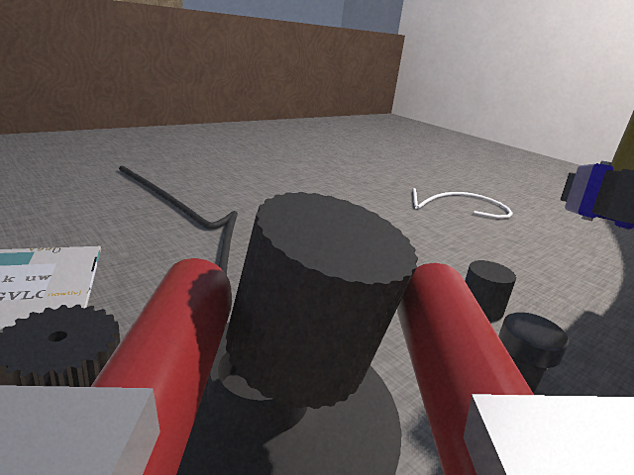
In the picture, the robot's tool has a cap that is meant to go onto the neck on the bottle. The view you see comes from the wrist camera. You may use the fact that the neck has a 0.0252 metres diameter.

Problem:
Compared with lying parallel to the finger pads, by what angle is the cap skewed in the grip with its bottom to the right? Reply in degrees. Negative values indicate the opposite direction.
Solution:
-15
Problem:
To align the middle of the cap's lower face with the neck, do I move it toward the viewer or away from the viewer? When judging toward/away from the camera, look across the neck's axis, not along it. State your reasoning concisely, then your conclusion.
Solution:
Bottom at x=296, y=348, neck at x=261, y=367
Gap along the axis ≈ 14.8 mm
Pushed straight on, it lands at x=290, y=400
Its miss has a component of 30.8 px toward the viewer
Scale that way ≈ 3.12 px/mm
Offset = 30.8 / 3.12 = 9.9 mm
Answer: away
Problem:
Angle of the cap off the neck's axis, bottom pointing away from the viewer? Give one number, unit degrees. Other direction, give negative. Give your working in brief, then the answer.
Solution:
Bottom at x=296, y=348
20 mm back along its center line: x=324, y=272
If it were straight, that would be at x=306, y=265
The difference has a component of 3.8 px toward the viewer
At about 2.61 px/mm, that's 3.8 / 2.61 = 1.5 mm
Its top leans asin(1.5 / 20) = 4° that way, so its bottom points away from the viewer
Answer: 4
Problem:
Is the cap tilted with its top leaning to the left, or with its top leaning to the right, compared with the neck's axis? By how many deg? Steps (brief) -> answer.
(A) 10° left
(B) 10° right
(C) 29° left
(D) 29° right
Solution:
Bottom at x=296, y=348
20 mm back along its center line: x=324, y=272
If it were straight, that would be at x=306, y=265
The difference has a component of 17.9 px to the right
At about 5.27 px/mm, that's 17.9 / 5.27 = 3.4 mm
Its top leans asin(3.4 / 20) = 10° that way, so its bottom points to the left
Answer: B
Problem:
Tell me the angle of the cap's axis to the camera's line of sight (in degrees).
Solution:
48°
